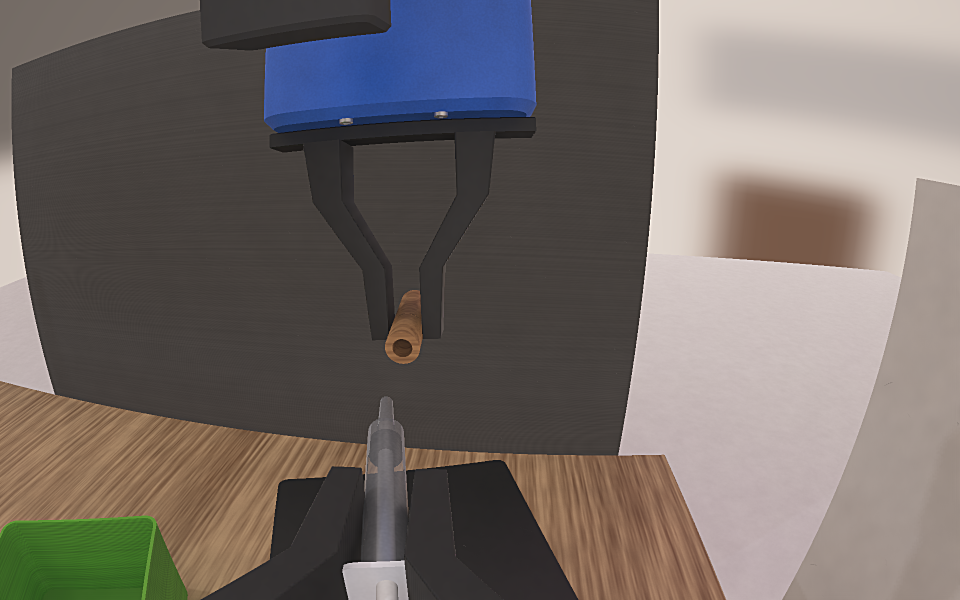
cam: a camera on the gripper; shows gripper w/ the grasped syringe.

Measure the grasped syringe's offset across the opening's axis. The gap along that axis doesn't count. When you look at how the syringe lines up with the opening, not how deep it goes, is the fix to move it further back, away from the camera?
No
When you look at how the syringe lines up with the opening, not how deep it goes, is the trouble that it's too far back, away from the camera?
Yes
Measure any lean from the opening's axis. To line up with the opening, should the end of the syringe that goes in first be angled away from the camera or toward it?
toward
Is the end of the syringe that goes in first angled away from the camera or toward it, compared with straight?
away
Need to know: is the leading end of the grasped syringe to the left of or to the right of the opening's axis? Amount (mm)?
0.1 mm left
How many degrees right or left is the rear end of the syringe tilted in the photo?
7° right.
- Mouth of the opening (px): (402, 348)
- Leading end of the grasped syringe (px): (386, 402)
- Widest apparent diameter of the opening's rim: 20 px
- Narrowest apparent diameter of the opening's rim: 18 px
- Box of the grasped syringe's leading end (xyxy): [380, 396, 392, 407]
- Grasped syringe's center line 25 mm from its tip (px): (385, 444)
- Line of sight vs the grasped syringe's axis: 27 degrees
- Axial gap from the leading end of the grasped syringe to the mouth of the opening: 29.8 mm
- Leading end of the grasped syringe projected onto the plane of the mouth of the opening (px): (399, 358)
